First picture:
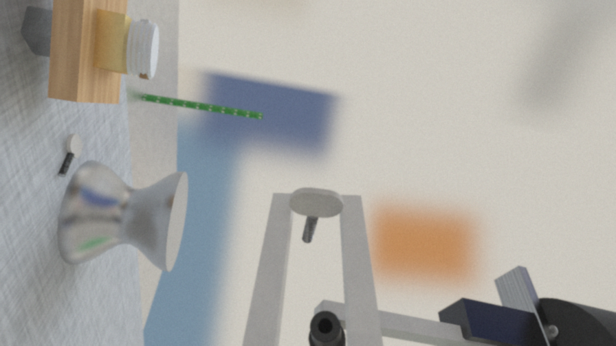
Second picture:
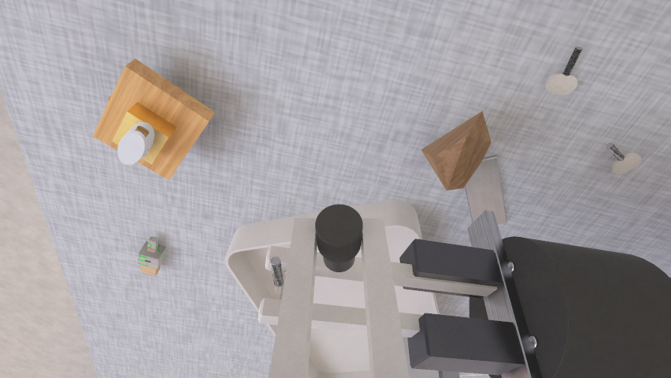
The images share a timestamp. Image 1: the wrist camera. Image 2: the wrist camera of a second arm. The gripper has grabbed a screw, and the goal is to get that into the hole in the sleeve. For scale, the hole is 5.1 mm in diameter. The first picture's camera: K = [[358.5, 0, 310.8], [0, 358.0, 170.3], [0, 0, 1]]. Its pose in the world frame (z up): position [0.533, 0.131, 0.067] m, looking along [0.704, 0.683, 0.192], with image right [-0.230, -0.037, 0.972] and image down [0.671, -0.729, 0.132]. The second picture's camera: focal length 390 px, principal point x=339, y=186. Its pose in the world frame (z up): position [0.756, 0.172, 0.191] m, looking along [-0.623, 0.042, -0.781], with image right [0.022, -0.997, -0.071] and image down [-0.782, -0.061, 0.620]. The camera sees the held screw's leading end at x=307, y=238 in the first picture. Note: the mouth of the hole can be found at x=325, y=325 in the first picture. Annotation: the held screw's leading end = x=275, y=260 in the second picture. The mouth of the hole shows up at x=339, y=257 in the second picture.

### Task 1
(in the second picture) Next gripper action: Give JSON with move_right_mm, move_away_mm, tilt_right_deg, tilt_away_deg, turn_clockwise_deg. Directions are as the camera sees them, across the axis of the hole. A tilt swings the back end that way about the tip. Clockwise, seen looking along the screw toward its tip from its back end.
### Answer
{"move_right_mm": 22.6, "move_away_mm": -11.1, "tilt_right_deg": 4, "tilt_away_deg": 13, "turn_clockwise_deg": 0}
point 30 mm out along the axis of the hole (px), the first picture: x=319, y=287
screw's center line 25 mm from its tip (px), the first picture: x=318, y=195
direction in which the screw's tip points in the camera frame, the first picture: [-0.15, 0.68, 0.72]
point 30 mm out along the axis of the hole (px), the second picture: x=339, y=287
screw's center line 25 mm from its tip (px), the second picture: x=281, y=295
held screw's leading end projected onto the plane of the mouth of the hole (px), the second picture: x=268, y=241
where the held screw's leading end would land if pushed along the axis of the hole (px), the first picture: x=310, y=261
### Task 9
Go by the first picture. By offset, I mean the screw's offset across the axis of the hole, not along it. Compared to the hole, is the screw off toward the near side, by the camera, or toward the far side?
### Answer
Toward the far side, 25.2 mm.
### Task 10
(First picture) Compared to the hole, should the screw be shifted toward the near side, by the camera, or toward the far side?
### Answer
Toward the near side, 25.2 mm.
